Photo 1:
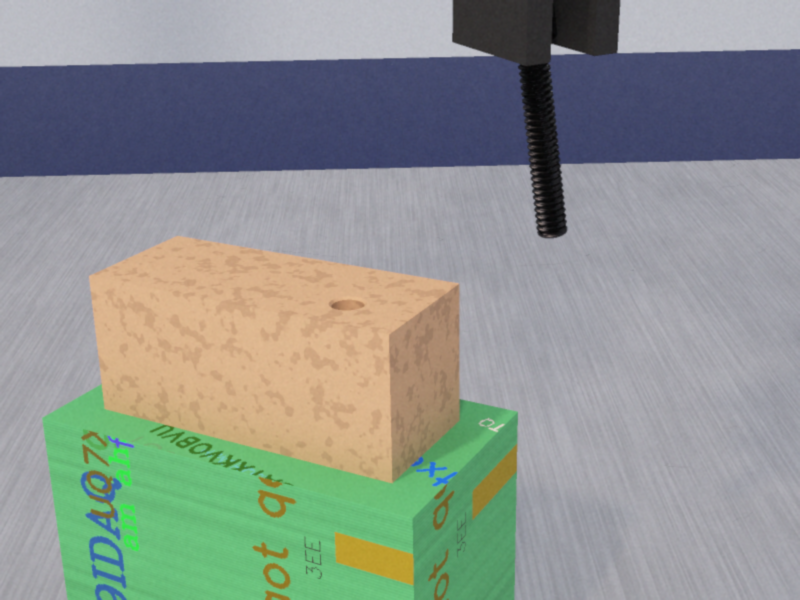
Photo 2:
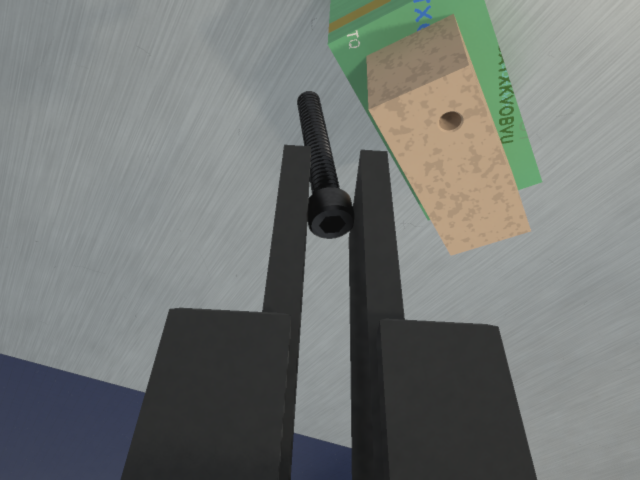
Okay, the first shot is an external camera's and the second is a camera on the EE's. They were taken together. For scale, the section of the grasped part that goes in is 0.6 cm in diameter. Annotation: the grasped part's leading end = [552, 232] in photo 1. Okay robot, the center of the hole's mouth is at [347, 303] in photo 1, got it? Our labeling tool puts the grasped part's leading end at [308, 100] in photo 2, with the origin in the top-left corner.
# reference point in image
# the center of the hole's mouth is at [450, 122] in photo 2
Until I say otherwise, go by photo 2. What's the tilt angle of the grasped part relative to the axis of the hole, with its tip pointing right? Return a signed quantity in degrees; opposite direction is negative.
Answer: -9.2
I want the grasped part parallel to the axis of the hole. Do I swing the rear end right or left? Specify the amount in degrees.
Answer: Left, 9.2°
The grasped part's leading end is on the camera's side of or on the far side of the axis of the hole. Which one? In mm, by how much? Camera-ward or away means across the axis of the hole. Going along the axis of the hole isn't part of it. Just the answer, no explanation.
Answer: Camera's side, 17.4 mm
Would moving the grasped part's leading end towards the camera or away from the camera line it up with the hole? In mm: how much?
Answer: Away, 17.4 mm
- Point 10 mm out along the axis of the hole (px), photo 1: [346, 252]
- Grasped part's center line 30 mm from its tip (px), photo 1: [535, 81]
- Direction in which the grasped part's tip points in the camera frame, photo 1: [0.15, 0.88, 0.44]
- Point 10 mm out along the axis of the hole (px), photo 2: [455, 144]
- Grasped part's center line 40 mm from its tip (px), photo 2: [329, 212]
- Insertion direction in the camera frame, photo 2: [0.03, -0.74, 0.67]
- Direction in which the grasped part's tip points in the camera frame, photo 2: [-0.13, -0.73, 0.67]
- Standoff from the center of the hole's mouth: 9.6 mm
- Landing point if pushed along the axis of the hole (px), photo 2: [310, 80]
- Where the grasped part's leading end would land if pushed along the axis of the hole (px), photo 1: [551, 279]
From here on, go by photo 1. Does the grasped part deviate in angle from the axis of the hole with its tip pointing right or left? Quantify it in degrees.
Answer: Right, 7.6°
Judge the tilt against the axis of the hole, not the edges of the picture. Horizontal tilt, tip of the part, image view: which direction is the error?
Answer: Right
